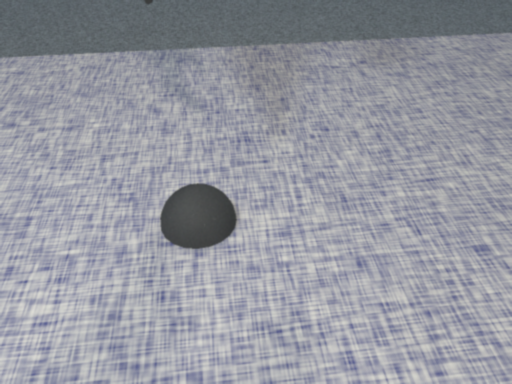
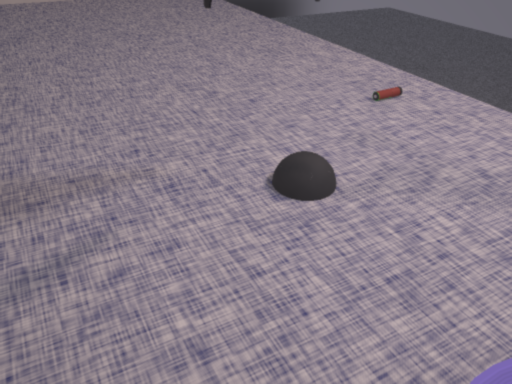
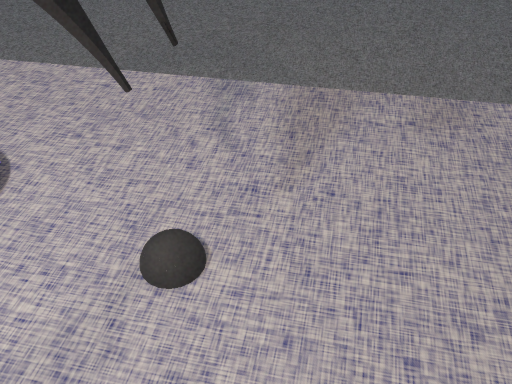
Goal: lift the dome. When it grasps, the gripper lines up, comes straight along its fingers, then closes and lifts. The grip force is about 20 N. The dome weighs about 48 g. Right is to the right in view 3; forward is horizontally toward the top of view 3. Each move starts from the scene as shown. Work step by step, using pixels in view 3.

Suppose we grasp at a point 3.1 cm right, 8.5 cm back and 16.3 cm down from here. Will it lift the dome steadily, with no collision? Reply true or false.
Open fingertips: (182, 302) and (215, 233)
Their height above the table: 2.0 cm
Way in: clear.
Between the pads: nothing. They close 0.5 cm to the side of it.
Answer: false

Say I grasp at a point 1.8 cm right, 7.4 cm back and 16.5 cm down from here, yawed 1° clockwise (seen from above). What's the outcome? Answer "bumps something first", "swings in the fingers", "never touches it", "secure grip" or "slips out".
Open fingertips: (170, 293) and (204, 226)
Their height above the table: 1.8 cm
Way in: clear.
The fingers overlap it by 1.5 cm from their tips.
They meet a corner or a slope.
That's too steep for friction to hold.
Answer: slips out

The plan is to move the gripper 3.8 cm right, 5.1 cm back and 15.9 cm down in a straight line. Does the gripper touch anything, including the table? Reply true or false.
Path of the gripper's tip: (154, 66) to (210, 236)
Height above the table: 18.3 cm to 2.4 cm
Nothing is in the way.
Answer: false
